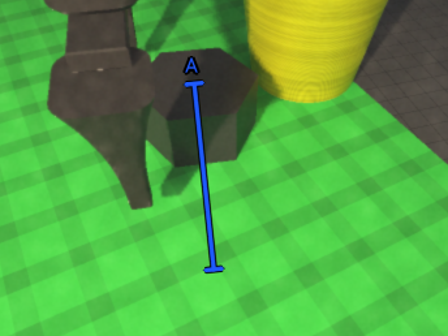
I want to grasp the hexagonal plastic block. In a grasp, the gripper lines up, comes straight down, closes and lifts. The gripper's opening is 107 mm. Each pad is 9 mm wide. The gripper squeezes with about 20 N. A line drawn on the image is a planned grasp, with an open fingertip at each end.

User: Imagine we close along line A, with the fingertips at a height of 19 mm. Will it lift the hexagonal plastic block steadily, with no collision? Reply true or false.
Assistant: false
